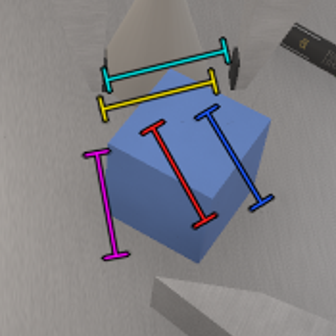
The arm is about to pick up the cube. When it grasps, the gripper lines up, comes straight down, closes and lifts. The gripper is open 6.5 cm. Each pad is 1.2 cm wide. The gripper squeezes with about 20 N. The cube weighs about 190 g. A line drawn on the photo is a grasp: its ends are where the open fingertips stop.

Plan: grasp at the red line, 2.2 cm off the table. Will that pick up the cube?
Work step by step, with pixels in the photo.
Open fingertips: [152, 127] and [204, 220]
Way in: a finger hits the cube at [159, 81].
Answer: No
